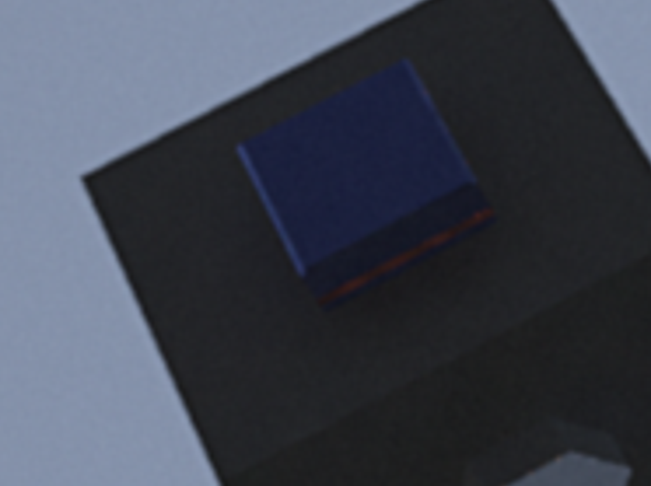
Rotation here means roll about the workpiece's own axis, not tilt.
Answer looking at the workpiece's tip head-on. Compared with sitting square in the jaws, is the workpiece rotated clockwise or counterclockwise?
Counterclockwise
